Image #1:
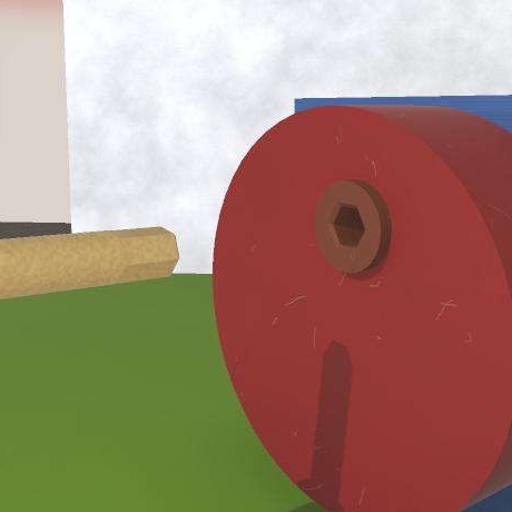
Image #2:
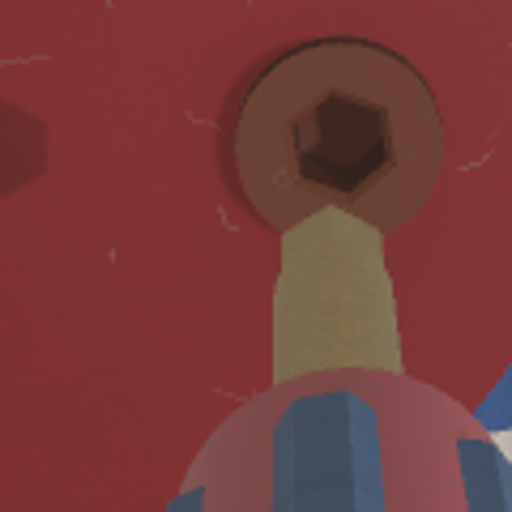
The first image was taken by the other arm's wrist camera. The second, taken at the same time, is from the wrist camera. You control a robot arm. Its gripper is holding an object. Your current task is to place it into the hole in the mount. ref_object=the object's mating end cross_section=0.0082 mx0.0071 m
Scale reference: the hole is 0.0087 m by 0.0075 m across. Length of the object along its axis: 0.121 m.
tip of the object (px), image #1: [168, 251]
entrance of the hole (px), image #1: [345, 227]
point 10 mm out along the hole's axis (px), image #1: [306, 232]
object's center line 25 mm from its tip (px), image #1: [13, 267]
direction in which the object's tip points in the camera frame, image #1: [0.80, -0.07, 0.60]
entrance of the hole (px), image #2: [339, 146]
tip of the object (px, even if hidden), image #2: [331, 258]
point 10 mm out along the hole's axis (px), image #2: [338, 175]
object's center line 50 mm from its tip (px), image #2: [345, 505]
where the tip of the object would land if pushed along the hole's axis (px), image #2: [334, 132]
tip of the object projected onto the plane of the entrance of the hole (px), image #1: [341, 227]
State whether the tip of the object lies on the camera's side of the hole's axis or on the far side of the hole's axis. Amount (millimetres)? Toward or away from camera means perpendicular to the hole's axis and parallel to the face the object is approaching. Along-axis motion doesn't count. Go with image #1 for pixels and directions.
far side, 1.3 mm
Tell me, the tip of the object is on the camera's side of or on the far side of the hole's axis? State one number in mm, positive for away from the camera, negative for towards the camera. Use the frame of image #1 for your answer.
1.3
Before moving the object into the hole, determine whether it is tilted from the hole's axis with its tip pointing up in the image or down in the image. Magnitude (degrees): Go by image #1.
down, 1°
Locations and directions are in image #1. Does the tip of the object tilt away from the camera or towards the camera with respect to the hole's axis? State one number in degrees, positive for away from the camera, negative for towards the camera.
0
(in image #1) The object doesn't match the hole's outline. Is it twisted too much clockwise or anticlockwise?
clockwise
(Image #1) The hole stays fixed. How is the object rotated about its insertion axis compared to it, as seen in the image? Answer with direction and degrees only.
clockwise 8 degrees
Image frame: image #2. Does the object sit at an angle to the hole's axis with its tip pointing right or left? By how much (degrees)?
left, 1°
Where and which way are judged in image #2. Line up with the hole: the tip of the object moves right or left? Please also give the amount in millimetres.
right, 0.4 mm
